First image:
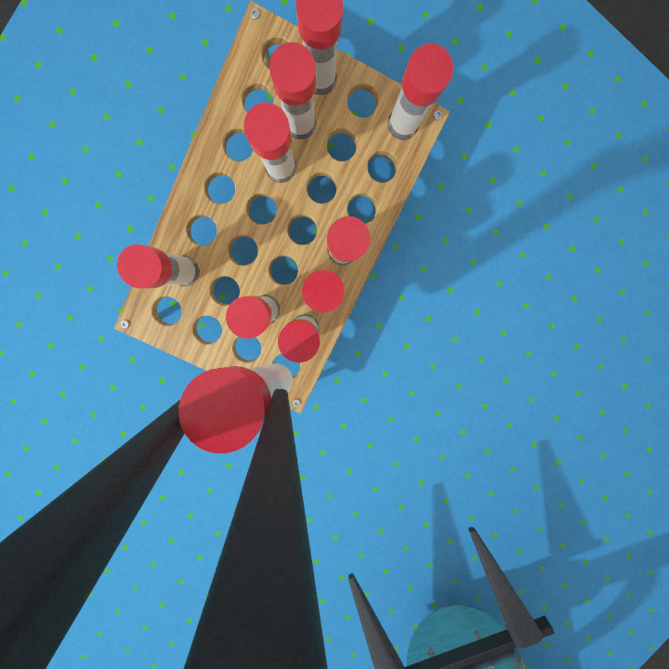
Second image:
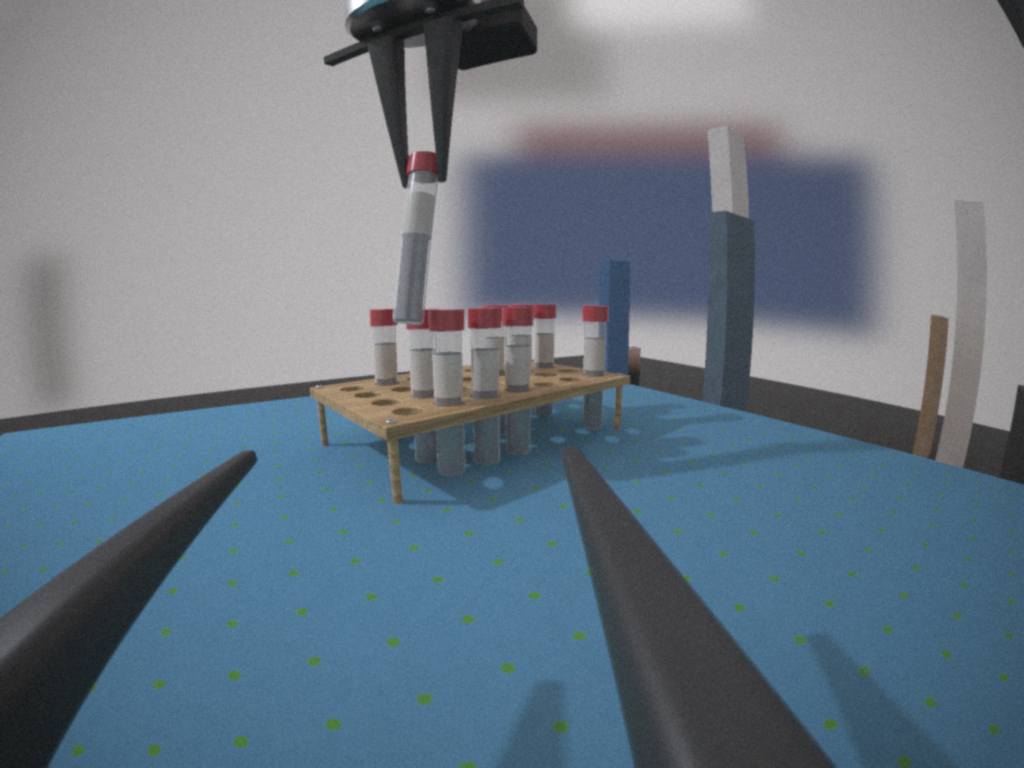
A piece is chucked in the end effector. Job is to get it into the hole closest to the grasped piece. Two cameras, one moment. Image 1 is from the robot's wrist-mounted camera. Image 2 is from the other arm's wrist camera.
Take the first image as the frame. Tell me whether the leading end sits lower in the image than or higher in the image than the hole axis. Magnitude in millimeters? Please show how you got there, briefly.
Leading end at [276, 380], hole at [286, 366]
Gap along the axis ≈ 45.3 mm
Pushed straight in, it lands at [285, 360]
Its miss has a component of 6.1 px up in the image
Scale that way ≈ 1.61 px/mm
Offset = 6.1 / 1.61 = 3.8 mm
So: Higher, 3.8 mm
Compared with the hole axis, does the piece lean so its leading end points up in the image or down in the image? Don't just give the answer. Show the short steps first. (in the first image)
Leading end at [276, 380]
50 mm back along its center line: [256, 391]
If it were straight, that would be at [257, 418]
The difference has a component of 26.5 px up in the image
At about 2.81 px/mm, that's 26.5 / 2.81 = 9.4 mm
Its tail end leans asin(9.4 / 50) = 11° that way, so its leading end points down in the image
So: Down
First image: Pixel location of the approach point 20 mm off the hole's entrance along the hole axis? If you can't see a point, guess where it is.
[282, 374]
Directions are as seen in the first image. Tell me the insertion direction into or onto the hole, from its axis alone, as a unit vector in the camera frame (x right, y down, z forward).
[-0.03, -0.14, 0.99]
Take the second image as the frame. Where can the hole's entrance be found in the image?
[408, 410]
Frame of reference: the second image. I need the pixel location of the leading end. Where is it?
[408, 322]
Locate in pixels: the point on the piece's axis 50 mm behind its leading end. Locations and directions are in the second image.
[417, 229]
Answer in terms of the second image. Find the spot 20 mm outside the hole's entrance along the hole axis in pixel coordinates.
[406, 372]
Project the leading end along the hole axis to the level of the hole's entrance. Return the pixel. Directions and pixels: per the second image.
[411, 409]
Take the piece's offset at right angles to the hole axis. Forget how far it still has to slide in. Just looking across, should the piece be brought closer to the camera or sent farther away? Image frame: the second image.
closer
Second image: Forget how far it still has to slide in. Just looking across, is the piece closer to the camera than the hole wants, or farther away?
farther away
